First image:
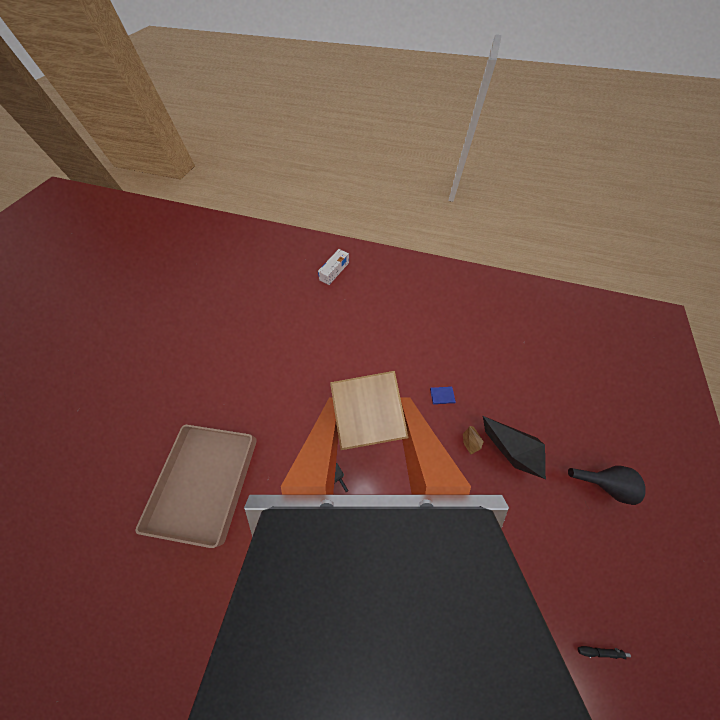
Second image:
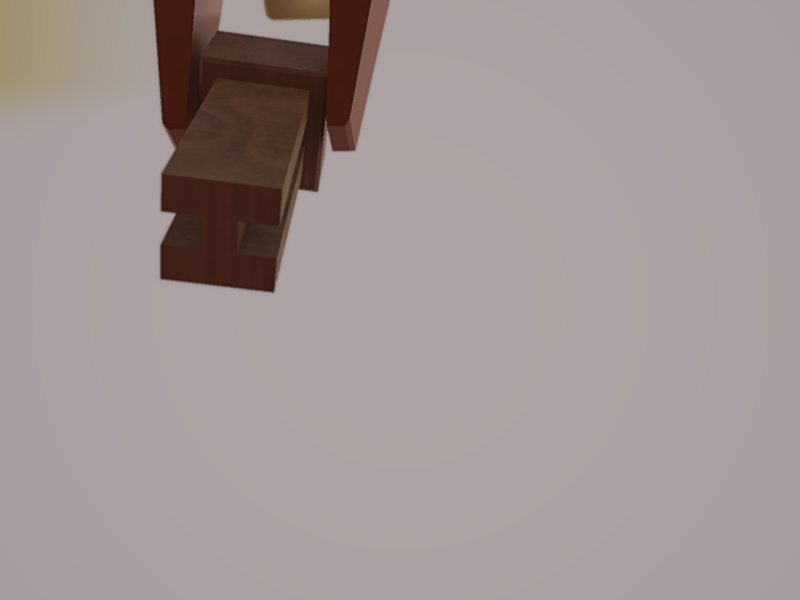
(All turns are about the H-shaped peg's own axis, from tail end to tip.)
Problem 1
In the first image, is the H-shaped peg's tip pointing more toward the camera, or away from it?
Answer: away
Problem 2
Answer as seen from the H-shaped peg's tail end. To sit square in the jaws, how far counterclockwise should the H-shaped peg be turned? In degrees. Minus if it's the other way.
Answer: -10
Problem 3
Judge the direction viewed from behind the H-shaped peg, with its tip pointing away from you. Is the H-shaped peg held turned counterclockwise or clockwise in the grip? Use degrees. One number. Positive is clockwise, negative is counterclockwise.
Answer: -10
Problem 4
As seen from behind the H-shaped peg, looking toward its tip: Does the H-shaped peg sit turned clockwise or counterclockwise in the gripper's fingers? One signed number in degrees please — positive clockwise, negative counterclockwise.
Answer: -10
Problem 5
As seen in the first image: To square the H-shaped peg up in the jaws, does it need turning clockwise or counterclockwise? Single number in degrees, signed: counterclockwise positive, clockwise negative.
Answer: -10
